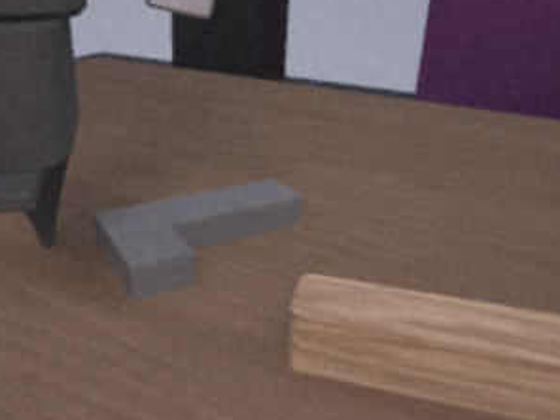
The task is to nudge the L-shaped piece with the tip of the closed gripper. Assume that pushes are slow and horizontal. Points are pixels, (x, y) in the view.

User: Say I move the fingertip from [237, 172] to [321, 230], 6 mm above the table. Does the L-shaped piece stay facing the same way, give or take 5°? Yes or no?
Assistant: No
